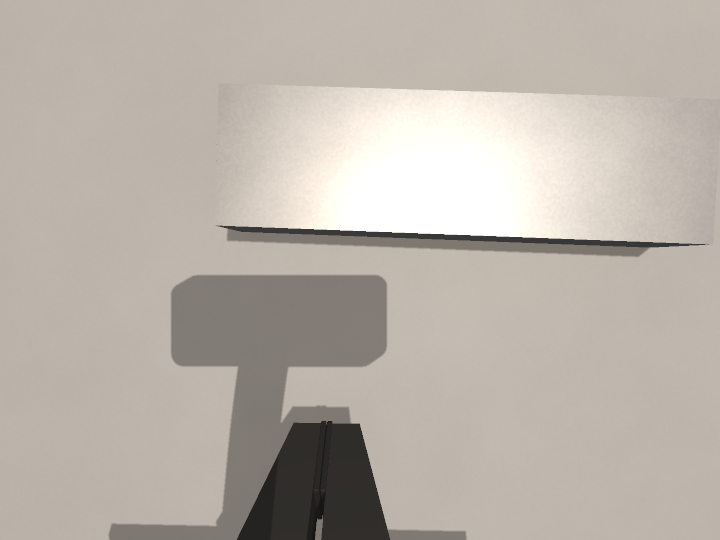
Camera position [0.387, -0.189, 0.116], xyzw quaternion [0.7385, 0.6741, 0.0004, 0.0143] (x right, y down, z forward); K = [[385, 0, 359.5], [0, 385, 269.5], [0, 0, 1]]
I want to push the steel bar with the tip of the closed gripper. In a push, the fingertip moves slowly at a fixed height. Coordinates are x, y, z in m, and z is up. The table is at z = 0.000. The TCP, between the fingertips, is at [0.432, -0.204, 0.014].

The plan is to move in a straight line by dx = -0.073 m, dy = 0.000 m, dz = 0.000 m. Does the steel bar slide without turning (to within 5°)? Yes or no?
No

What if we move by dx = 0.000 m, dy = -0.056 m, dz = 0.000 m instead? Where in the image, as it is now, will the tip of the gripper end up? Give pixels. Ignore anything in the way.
[122, 452]
